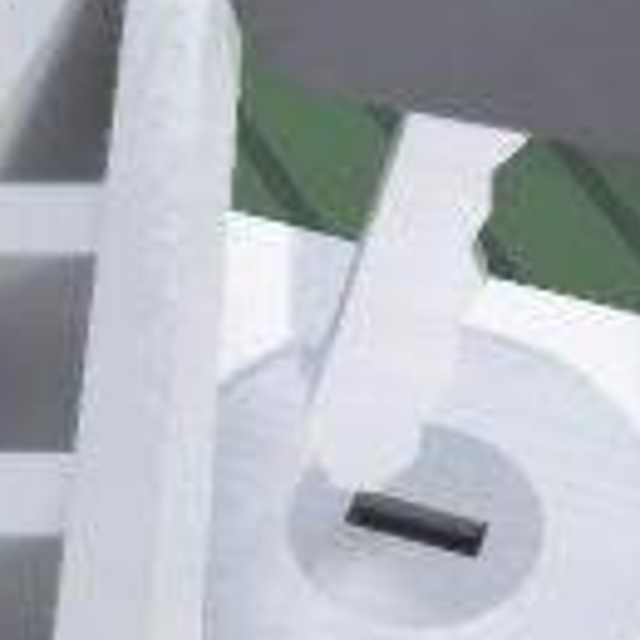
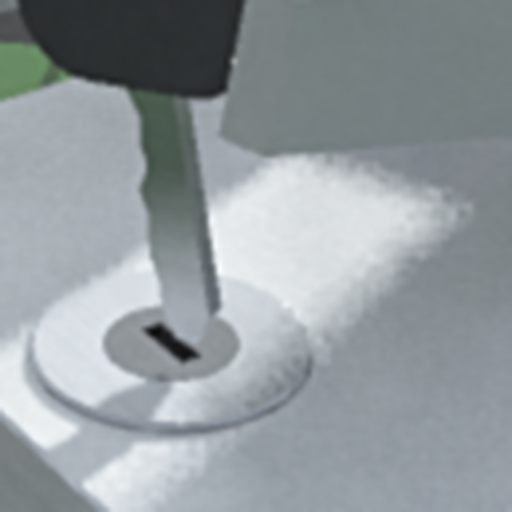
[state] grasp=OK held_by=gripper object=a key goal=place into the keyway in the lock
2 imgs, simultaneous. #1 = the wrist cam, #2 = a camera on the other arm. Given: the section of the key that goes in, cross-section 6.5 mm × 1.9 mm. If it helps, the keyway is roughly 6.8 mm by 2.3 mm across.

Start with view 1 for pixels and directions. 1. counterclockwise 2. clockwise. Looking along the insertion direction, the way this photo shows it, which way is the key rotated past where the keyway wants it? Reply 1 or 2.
1
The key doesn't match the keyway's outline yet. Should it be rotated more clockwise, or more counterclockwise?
It should be rotated more clockwise.
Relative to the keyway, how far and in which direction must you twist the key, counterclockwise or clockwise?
Twist it 16.8° clockwise.
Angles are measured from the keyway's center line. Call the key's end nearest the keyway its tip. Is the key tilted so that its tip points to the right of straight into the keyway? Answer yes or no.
no
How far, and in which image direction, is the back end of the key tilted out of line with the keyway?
11.8° to the right
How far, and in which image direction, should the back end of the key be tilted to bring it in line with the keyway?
11.8° to the left
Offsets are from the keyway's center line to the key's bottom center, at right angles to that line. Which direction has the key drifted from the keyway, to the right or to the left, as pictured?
It has drifted to the left.
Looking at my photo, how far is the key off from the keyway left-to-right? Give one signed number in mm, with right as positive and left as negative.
-3 mm
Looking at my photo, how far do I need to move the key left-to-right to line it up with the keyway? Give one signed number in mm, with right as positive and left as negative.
+3 mm
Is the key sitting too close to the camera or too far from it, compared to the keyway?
Too far
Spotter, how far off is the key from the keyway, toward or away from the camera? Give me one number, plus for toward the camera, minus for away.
-1 mm
